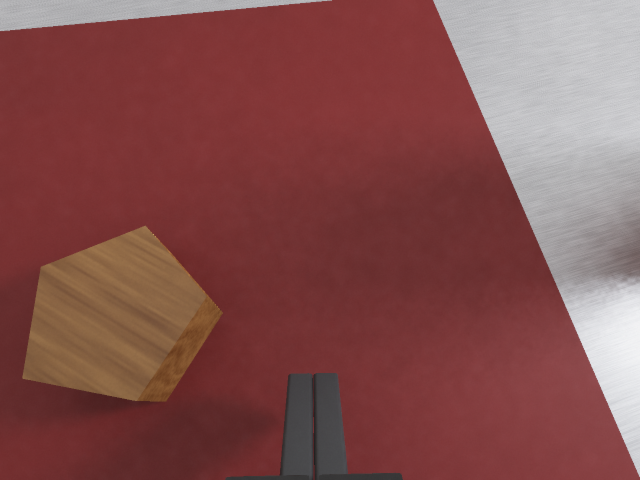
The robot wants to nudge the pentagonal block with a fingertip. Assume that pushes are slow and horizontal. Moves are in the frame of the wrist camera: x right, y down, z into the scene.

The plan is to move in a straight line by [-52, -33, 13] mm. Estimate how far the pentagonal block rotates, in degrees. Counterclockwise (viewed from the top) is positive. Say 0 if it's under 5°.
31

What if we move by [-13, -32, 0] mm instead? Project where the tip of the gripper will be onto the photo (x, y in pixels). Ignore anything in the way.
[272, 290]

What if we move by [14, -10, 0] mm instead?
[358, 359]
